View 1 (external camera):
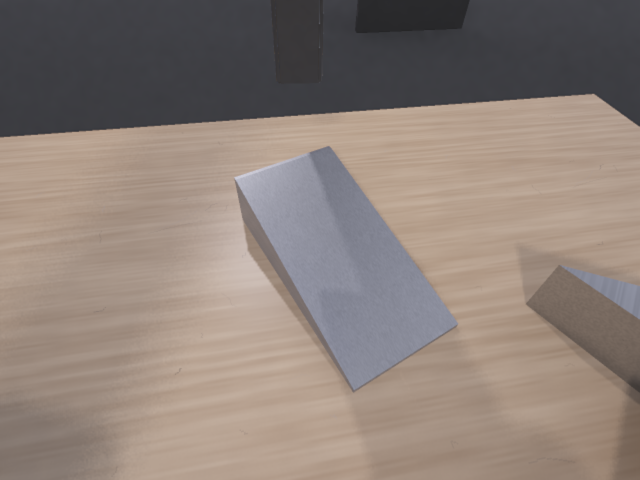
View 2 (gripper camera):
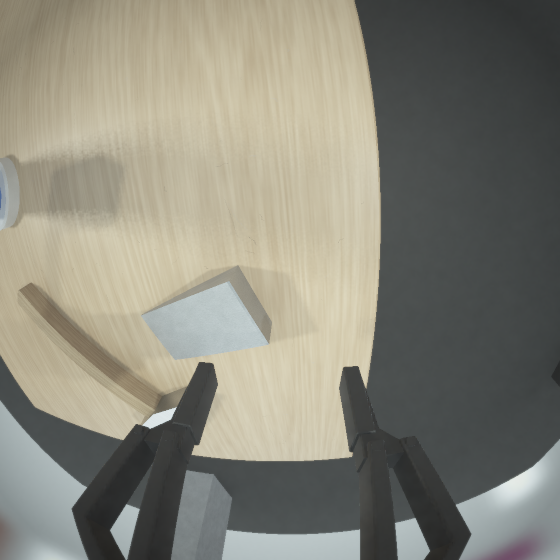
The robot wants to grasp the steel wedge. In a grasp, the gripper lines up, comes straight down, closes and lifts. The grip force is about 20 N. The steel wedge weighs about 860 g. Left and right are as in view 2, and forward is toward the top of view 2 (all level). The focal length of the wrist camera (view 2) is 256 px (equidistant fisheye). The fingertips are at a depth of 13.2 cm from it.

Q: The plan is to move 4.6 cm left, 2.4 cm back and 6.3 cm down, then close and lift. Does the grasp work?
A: No
